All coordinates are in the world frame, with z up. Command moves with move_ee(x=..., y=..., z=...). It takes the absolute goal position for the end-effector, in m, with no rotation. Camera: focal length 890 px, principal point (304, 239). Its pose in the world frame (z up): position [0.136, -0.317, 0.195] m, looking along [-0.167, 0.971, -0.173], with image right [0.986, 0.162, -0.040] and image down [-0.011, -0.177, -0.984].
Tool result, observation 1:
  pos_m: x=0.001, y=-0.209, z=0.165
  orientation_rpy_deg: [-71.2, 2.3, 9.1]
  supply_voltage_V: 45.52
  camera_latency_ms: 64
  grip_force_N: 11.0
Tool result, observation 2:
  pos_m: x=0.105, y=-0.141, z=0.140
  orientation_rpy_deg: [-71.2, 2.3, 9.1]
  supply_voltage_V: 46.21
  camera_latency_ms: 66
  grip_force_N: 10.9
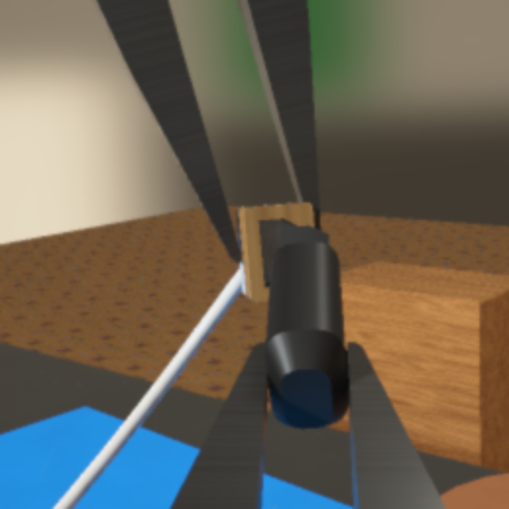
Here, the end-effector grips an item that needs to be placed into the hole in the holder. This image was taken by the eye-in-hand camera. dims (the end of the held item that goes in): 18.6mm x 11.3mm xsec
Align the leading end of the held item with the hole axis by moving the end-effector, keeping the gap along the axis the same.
move_ee(x=0.105, y=-0.141, z=0.140)

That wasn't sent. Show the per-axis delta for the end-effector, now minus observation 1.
x=0.104, y=0.068, z=-0.025

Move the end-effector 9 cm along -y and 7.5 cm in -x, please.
move_ee(x=0.030, y=-0.231, z=0.140)
